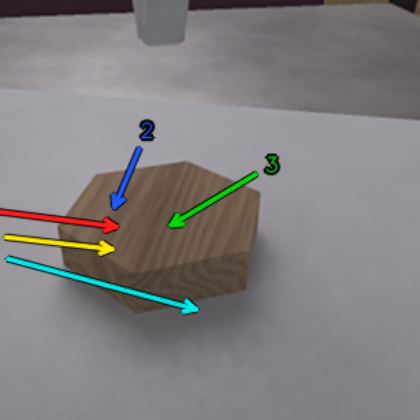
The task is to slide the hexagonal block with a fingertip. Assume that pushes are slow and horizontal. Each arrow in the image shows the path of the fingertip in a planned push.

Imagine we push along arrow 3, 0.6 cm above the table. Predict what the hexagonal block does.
It slides along with almost no turn.
